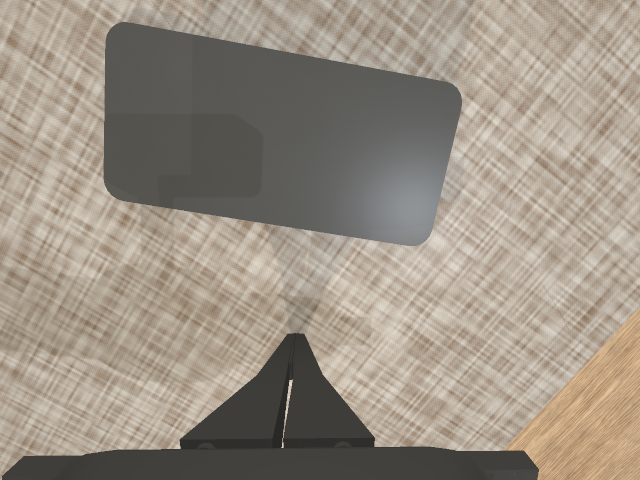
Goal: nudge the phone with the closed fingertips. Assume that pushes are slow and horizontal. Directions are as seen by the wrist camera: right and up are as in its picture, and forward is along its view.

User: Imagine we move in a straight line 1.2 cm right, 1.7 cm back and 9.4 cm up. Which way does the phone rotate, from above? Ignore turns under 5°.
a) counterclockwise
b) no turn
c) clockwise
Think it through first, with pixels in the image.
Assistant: The push goes from [296, 340] to [318, 150].
In the image, it goes mostly up.
The center of mass is at [281, 145].
The push's line passes right of the center of mass.
Pushing up, right of the center of mass, turns it counterclockwise.
Answer: a

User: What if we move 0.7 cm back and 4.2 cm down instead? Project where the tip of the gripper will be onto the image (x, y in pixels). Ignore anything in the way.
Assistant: [295, 430]
